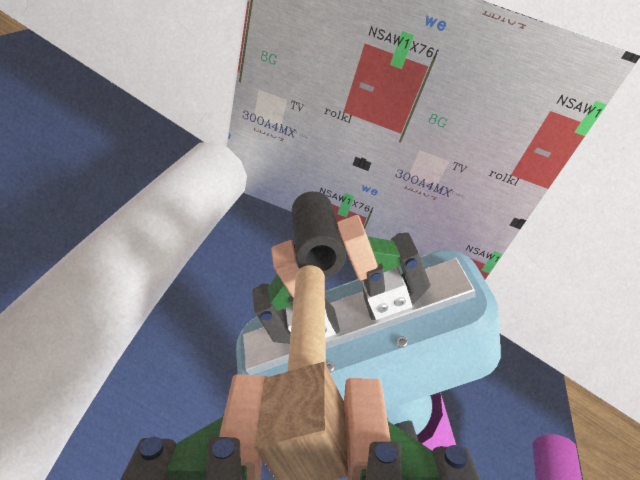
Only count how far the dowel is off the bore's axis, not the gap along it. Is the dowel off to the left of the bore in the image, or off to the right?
It's off to the left.
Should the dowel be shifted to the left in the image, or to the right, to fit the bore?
It should be shifted to the right.
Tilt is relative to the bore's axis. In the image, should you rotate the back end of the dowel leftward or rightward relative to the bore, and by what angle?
Rightward, 5.5°
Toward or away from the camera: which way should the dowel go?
Toward the camera
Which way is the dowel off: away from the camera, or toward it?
away
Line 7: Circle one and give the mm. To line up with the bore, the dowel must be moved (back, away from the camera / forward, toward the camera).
Forward, toward the camera, 4 mm
